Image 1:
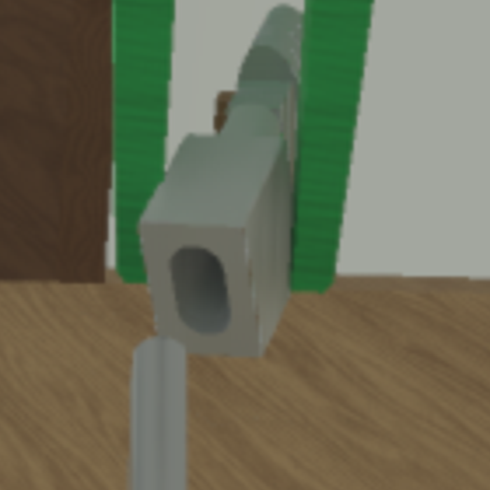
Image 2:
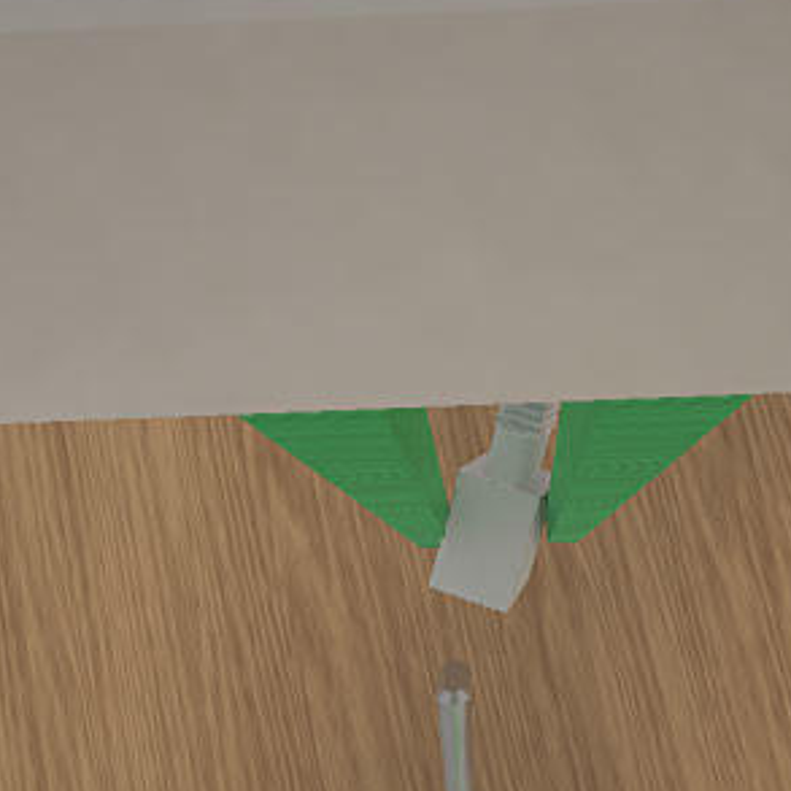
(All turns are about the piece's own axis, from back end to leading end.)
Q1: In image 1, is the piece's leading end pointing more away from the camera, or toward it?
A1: Toward

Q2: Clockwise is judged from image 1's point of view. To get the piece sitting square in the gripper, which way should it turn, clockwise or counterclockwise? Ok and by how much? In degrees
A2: Clockwise, 13.0°

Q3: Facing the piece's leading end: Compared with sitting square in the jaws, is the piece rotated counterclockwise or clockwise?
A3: Counterclockwise
